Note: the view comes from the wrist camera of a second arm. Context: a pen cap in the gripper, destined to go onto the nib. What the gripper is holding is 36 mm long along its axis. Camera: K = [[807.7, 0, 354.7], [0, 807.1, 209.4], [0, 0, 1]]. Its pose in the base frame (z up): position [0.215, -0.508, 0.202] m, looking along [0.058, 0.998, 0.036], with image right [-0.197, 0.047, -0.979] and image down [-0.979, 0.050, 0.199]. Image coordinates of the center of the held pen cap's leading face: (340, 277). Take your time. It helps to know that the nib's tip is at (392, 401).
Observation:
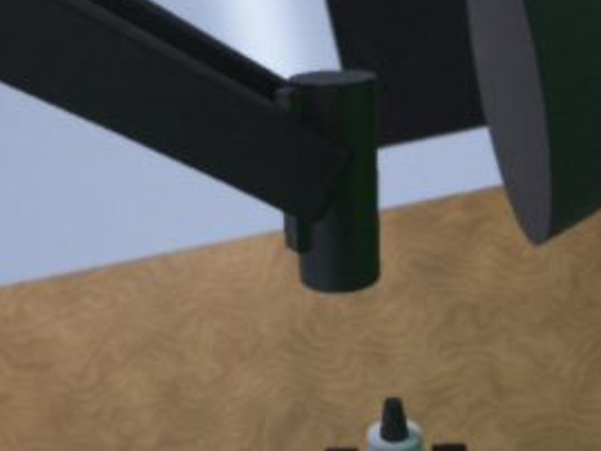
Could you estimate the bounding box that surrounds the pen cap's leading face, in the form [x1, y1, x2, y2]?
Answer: [299, 262, 380, 294]

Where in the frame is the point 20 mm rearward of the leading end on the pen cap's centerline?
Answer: (335, 171)

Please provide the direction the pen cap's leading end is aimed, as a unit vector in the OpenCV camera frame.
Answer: [0.03, 0.95, 0.32]

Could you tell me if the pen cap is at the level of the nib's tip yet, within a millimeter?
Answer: no

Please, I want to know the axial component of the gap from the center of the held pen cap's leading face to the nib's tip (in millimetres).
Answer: 24.3

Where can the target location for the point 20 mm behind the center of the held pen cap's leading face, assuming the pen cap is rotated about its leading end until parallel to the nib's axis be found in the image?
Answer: (332, 172)

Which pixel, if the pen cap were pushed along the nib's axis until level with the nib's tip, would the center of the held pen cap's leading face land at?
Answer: (348, 393)

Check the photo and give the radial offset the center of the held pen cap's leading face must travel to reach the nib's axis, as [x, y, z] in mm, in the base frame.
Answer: [-2.5, -3.1, -8.2]

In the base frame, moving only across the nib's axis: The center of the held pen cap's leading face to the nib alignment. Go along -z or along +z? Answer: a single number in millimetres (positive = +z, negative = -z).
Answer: -8.2

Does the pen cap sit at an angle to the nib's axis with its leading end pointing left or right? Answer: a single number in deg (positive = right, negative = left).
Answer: -1

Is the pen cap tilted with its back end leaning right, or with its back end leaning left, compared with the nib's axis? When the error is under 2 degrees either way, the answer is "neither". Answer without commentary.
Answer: neither

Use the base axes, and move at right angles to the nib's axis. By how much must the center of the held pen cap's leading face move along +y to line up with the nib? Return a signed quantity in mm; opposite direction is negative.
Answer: -3.1

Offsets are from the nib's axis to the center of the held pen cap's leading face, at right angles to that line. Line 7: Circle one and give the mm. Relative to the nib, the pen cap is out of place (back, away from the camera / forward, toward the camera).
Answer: Back, away from the camera, 3.7 mm

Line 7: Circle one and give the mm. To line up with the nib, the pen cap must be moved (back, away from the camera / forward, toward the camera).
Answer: Forward, toward the camera, 3.7 mm
